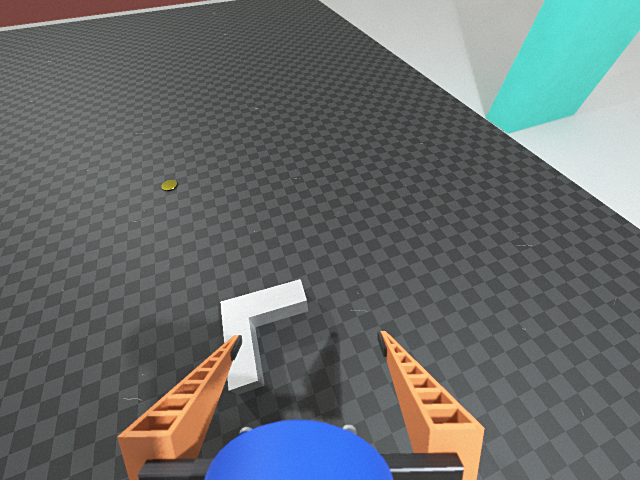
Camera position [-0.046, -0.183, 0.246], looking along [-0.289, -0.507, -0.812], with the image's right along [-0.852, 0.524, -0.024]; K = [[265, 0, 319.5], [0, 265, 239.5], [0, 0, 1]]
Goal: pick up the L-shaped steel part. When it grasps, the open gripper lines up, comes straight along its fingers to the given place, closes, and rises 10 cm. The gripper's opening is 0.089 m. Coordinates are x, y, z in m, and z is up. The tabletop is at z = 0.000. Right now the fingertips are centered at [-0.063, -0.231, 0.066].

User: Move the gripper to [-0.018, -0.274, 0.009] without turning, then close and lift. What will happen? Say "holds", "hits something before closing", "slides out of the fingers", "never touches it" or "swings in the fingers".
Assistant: holds
